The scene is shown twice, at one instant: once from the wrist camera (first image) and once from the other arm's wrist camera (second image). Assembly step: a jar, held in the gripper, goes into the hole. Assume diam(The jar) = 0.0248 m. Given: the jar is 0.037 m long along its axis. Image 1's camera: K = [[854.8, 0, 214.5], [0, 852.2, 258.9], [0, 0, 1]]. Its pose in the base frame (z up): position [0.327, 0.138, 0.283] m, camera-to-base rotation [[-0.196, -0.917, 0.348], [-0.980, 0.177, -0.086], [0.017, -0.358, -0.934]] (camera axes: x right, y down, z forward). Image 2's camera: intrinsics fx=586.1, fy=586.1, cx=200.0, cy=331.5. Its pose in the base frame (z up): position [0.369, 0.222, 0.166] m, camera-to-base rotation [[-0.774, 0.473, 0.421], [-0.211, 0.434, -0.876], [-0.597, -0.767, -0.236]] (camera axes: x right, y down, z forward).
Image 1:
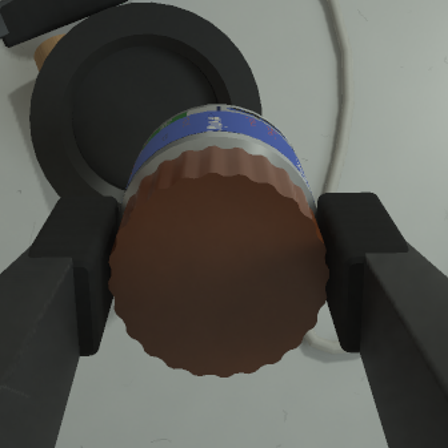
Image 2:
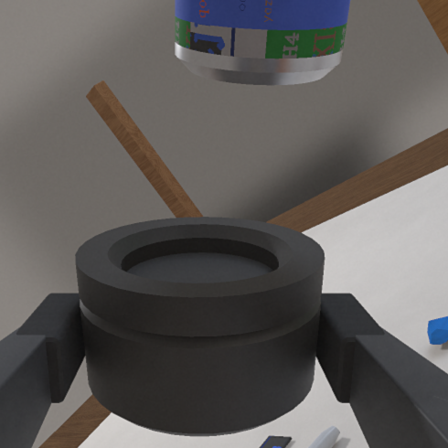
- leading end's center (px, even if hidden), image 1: (217, 185)
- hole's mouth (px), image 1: (147, 123)
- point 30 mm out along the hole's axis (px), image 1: (160, 148)
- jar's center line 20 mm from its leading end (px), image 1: (218, 229)
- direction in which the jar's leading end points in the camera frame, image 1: [0.00, -0.35, 0.94]
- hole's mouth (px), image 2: (199, 249)
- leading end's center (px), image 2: (256, 69)
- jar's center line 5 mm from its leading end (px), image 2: (259, 33)
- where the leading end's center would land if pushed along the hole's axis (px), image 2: (250, 238)
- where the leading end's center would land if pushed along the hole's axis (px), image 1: (197, 157)

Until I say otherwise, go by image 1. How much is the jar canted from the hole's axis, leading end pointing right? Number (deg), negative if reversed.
+8

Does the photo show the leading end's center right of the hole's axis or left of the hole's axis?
right

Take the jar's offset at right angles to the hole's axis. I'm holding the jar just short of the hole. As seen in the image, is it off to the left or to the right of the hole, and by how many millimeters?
To the right, 8.5 mm

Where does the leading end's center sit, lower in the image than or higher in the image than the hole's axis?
lower

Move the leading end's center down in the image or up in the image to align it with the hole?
up

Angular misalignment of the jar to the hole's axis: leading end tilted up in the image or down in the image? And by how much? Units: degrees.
5° up

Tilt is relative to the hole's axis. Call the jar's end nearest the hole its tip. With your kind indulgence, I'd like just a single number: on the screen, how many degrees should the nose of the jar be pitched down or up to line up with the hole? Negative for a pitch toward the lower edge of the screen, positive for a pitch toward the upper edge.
-5°
